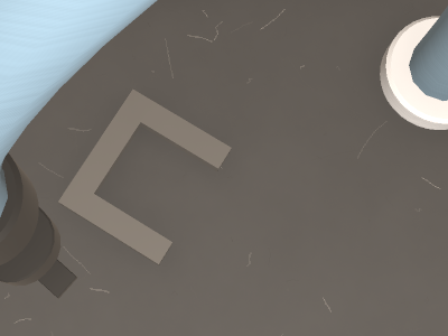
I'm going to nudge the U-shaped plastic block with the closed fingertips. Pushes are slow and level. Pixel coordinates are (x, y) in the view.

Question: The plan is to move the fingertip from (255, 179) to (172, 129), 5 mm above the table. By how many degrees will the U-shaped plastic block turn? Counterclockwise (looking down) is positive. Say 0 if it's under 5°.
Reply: 25
